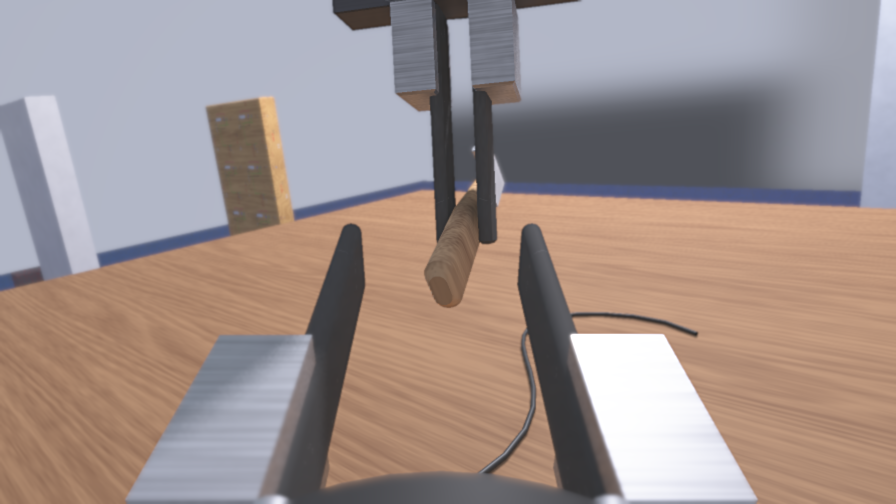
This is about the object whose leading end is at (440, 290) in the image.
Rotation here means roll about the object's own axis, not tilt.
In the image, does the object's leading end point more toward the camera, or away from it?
toward

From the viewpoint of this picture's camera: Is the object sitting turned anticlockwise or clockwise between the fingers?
anticlockwise

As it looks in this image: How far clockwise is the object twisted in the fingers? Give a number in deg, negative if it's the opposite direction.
-14.7

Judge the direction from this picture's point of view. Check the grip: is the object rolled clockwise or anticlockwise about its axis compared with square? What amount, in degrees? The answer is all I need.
14.7 deg anticlockwise

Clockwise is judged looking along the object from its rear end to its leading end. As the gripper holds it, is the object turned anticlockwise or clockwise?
clockwise
